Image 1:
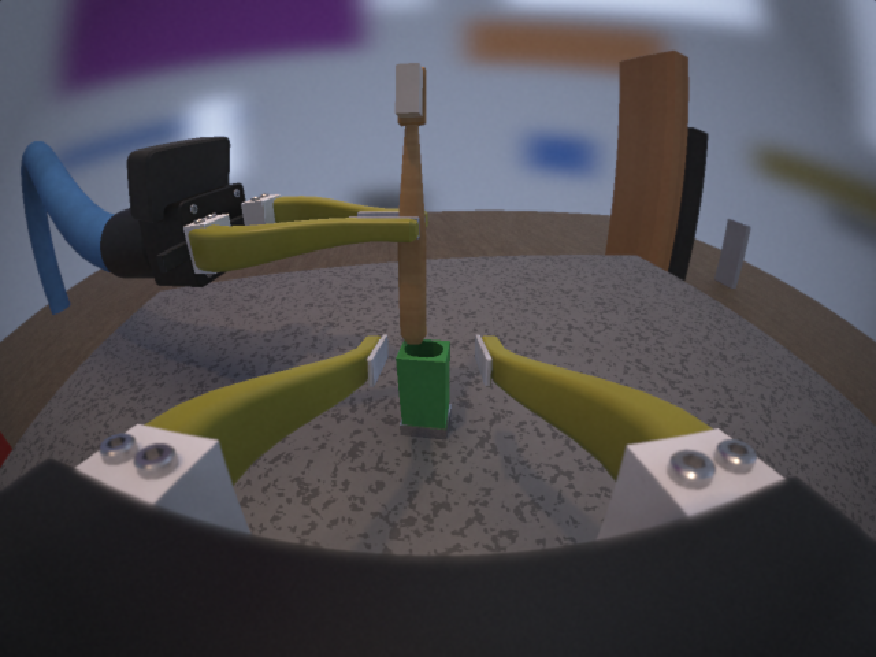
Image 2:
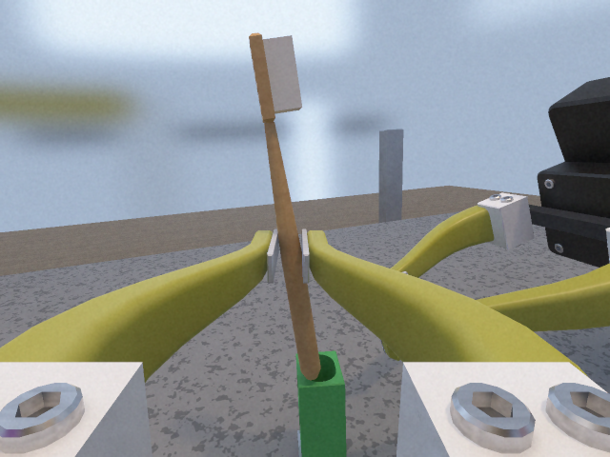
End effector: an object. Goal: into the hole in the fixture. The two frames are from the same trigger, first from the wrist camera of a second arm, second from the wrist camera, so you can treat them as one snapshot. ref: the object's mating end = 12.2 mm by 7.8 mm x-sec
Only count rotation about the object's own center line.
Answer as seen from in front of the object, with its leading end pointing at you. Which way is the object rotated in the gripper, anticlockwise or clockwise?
Clockwise

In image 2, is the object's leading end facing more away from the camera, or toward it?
Away

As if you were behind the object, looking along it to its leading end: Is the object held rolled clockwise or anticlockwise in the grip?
Anticlockwise

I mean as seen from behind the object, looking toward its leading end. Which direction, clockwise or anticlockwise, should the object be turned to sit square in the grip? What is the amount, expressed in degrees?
Clockwise, 6 degrees
